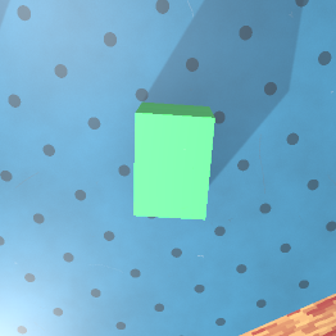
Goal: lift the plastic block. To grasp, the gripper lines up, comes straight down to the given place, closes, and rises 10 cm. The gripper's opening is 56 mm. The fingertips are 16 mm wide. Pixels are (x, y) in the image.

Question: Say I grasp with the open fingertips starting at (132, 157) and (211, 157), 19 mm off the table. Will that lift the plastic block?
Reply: Yes
